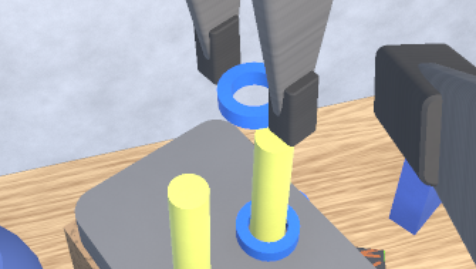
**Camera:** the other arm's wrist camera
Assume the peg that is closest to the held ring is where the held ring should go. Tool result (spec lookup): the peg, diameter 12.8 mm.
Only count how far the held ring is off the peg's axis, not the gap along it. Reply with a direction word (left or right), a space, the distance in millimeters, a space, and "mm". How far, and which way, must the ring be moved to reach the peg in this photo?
right 7.2 mm
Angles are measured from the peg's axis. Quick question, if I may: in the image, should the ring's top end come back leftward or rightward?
It should come back 3° rightward.
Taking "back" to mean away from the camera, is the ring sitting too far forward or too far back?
too far back
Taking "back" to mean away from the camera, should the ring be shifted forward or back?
forward
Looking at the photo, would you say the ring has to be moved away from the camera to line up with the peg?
No
